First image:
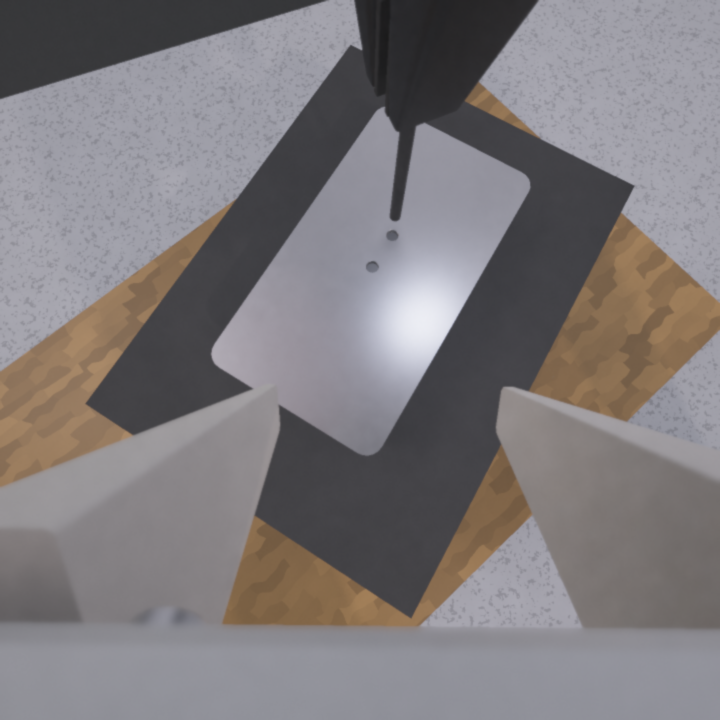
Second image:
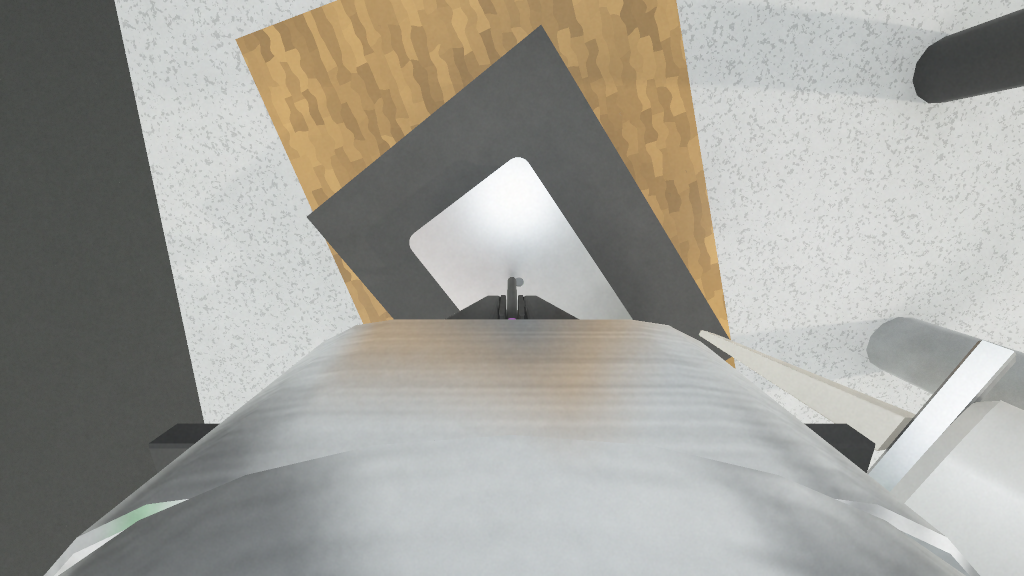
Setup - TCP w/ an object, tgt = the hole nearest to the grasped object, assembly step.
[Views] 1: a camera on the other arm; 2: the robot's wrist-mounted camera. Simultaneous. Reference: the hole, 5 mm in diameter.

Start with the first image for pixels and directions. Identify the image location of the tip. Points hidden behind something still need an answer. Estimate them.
[394, 217]
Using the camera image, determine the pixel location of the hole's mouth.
[392, 235]
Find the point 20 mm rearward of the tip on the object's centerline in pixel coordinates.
[399, 184]
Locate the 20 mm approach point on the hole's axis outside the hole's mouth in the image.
[396, 206]
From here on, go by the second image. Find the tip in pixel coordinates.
[512, 280]
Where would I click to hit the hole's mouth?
[519, 282]
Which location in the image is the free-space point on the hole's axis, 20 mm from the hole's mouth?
[519, 292]
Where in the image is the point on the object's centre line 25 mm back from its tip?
[512, 293]
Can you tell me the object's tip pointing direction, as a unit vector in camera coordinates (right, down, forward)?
[0.00, -0.26, 0.97]
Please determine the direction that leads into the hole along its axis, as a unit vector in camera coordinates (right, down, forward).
[0.00, -0.26, 0.97]
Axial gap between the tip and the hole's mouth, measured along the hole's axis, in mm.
6.2 mm
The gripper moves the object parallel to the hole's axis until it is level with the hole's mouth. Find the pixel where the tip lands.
[512, 278]
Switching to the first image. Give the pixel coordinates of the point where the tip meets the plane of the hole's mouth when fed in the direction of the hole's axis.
[393, 225]
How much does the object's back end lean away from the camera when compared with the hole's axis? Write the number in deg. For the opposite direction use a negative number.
0
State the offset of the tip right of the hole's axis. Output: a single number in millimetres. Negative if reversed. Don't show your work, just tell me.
0.0
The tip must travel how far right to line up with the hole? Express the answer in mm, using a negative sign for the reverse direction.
0.0
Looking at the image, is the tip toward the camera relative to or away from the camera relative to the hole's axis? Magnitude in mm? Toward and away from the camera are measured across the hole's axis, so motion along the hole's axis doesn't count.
4.6 mm away
